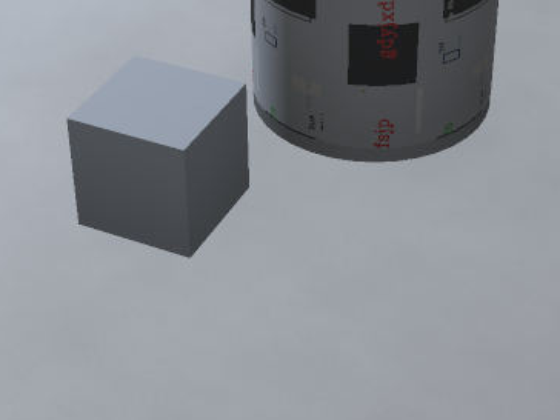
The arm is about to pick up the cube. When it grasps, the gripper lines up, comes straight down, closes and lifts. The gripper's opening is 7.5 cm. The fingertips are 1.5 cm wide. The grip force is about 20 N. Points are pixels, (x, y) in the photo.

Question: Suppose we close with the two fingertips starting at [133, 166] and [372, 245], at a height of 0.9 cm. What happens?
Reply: A finger hits the cube on the way in.
